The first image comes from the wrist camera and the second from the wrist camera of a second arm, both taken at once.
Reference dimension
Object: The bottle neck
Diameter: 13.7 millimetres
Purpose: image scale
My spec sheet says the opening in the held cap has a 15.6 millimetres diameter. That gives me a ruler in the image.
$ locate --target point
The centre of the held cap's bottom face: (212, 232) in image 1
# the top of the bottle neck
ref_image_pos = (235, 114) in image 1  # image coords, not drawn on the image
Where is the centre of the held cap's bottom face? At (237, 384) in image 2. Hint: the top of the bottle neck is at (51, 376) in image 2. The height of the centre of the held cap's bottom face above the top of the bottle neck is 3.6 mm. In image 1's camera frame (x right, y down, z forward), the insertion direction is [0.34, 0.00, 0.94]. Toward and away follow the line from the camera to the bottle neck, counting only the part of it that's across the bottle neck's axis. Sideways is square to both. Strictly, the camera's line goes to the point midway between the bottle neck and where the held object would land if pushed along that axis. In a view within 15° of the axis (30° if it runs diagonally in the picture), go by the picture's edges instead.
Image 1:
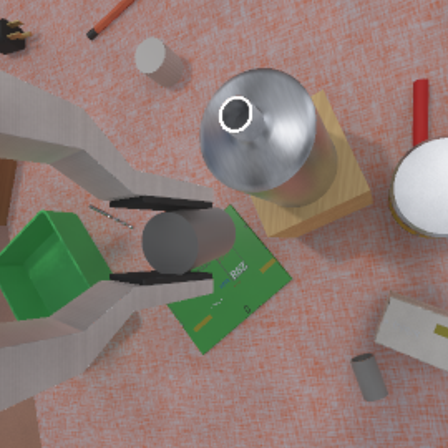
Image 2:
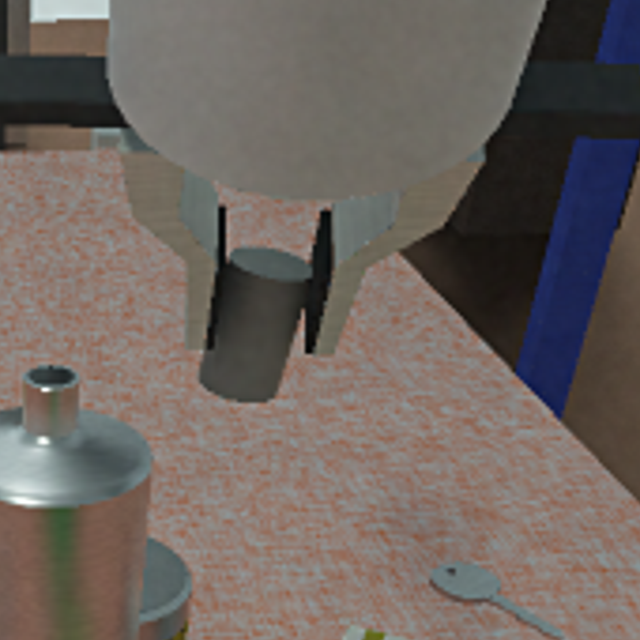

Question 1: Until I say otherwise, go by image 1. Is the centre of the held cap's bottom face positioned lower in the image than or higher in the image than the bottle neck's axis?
Lower

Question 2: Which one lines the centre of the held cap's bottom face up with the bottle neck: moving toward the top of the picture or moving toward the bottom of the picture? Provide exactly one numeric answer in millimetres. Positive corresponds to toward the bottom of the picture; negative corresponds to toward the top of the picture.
-42.3
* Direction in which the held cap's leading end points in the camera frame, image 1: [0.33, -0.14, 0.93]
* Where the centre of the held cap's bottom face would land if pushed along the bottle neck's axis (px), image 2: (235, 399)
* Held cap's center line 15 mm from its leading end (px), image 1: (192, 237)

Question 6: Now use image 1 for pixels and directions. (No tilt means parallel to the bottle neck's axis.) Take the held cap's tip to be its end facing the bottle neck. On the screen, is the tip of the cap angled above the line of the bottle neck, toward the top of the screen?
Yes

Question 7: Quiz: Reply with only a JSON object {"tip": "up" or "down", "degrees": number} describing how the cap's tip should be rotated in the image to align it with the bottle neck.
{"tip": "down", "degrees": 7}
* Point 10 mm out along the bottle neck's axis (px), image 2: (53, 336)
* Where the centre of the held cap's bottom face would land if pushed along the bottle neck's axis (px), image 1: (216, 232)
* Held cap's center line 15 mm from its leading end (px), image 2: (254, 323)
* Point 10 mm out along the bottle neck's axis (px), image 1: (224, 104)

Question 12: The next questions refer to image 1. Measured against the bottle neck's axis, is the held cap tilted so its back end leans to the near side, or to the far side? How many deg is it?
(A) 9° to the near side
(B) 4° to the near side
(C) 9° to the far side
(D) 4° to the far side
B

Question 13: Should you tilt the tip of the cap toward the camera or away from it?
toward

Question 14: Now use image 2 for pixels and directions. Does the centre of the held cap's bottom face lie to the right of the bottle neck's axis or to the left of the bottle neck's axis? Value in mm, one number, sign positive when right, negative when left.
43.0

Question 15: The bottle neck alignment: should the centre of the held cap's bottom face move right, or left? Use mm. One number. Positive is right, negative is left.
-43.0
